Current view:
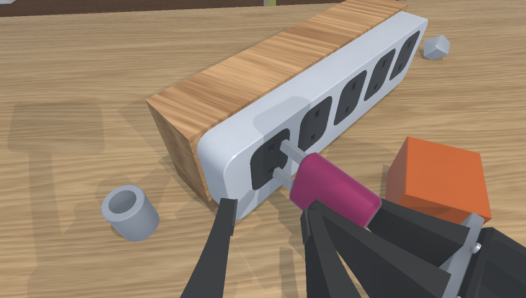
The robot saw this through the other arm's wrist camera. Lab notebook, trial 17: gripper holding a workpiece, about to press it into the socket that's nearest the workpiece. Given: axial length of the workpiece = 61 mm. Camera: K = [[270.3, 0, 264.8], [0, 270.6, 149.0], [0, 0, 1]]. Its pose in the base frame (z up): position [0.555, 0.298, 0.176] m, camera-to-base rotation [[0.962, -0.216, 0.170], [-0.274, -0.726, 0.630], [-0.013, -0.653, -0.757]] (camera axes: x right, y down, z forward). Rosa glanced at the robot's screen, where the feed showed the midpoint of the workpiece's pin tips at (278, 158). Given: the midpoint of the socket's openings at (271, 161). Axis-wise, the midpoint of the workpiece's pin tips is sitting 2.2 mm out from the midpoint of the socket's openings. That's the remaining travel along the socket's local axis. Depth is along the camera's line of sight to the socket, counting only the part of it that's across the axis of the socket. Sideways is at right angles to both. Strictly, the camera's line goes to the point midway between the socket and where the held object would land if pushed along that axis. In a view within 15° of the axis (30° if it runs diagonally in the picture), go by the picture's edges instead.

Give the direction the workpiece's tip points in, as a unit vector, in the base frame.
[-0.46, 0.89, 0.00]

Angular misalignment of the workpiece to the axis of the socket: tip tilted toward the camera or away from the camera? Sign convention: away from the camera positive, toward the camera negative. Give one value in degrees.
1

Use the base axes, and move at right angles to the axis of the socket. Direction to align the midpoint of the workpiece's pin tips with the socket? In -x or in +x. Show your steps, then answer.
Move down in the image ≈ 4.2 mm, along [-0.76, -0.41, -0.50]
Move away from the camera ≈ -1.3 mm, along [0.44, 0.24, -0.86]
x: 4.2 × -0.76 + -1.3 × 0.44 = -3.8 mm
Answer: -x

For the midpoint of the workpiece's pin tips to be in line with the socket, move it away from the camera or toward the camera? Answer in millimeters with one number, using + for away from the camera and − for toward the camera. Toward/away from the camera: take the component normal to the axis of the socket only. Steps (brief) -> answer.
Tip at (278, 158), socket at (271, 161)
Gap along the axis ≈ 2.2 mm
Pushed straight in, it lands at (276, 156)
Its miss has a component of 0.9 px away from the camera
Scale that way ≈ 0.71 px/mm
Offset = 0.9 / 0.71 = 1.3 mm
Answer: -1.3

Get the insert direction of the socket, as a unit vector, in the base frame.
[-0.47, 0.88, 0.00]

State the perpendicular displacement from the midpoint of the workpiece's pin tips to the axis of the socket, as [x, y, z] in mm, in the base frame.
[-3.7, -2.0, -1.0]

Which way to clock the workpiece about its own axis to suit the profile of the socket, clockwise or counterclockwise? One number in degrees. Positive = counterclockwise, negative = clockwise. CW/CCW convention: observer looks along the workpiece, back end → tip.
15

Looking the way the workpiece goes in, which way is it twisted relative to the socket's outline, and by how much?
Clockwise, 15°
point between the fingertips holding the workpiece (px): (324, 195)
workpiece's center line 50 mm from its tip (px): (347, 212)
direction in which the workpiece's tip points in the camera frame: [-0.68, -0.54, 0.48]
